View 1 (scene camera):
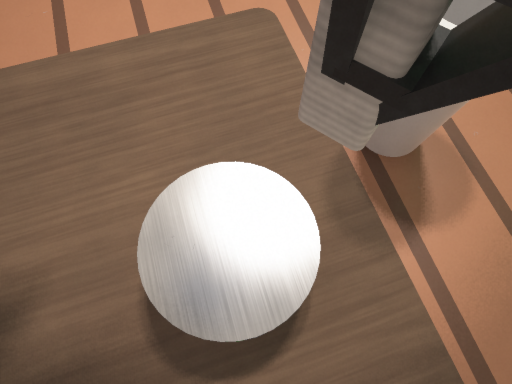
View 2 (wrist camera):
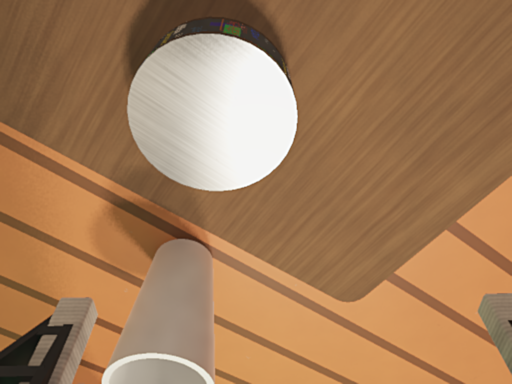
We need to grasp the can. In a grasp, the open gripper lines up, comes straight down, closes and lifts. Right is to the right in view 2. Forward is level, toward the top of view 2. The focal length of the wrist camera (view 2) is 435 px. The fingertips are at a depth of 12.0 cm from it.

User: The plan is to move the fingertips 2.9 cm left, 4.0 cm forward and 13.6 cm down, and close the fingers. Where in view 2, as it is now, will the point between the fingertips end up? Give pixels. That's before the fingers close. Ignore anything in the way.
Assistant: (213, 31)

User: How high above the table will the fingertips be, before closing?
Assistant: 1.9 cm

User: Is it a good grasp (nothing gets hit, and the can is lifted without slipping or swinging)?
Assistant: No.

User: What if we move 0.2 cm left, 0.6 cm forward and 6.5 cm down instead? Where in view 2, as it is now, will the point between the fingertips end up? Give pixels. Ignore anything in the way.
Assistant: (273, 166)

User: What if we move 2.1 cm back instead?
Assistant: (284, 351)
